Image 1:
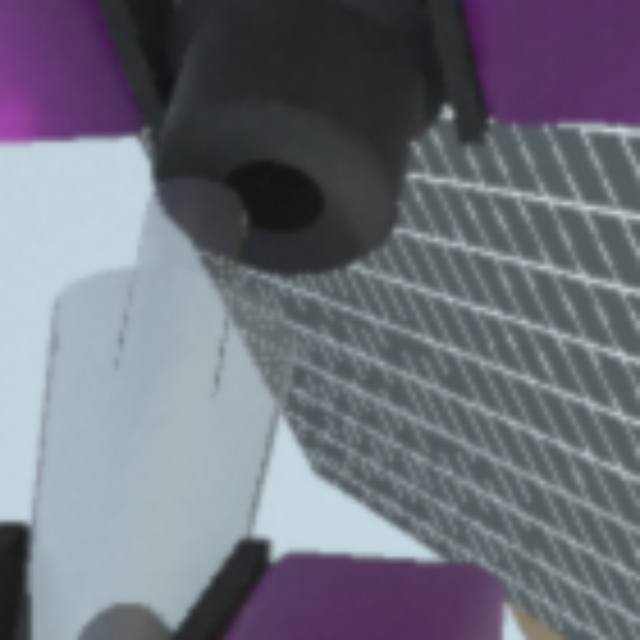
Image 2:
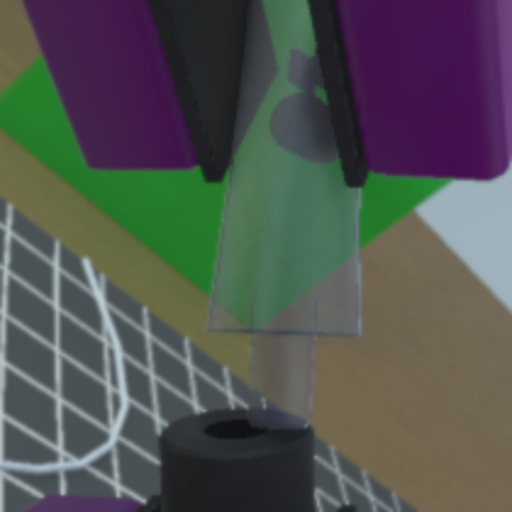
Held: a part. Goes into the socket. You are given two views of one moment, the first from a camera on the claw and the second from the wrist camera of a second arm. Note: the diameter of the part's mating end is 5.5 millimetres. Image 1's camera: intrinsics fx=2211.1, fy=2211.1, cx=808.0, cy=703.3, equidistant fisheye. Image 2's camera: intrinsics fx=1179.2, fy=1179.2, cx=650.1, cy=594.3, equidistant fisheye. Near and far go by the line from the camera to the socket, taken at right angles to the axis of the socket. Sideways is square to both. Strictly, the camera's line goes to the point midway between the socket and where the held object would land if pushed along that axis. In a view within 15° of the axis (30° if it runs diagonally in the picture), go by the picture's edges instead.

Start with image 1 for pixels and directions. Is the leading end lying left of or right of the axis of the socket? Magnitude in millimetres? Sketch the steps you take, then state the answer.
Leading end at [198, 201], socket at [273, 197]
Gap along the axis ≈ 0.6 mm
Pushed straight in, it lands at [201, 193]
Its miss has a component of 70.7 px left
Scale that way ≈ 18.15 px/mm
Offset = 70.7 / 18.15 = 3.9 mm
Final answer: 3.9 mm left

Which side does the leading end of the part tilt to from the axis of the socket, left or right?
Left

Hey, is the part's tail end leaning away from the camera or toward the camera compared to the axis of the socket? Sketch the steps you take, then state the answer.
Leading end at [198, 201]
20 mm back along its center line: [139, 539]
If it were straight, that would be at [117, 500]
The difference has a component of 39.5 px away from the camera
At about 10.83 px/mm, that's 39.5 / 10.83 = 3.6 mm
Its tail end leans asin(3.6 / 20) = 10° that way, so its leading end points toward the camera
Final answer: Away
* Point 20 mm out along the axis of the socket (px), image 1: [199, 495]
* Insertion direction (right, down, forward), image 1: [0.04, -0.86, 0.51]
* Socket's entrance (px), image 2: [236, 429]
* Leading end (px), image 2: [278, 425]
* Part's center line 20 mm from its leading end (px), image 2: [292, 192]
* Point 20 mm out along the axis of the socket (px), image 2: [235, 198]
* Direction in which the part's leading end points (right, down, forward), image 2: [-0.09, 0.97, 0.23]
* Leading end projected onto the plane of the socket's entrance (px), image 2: [279, 432]

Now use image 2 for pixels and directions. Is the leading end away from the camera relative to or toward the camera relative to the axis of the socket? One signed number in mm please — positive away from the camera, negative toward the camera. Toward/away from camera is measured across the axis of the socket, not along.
-1.6

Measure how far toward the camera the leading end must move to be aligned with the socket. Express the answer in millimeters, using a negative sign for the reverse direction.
-1.6
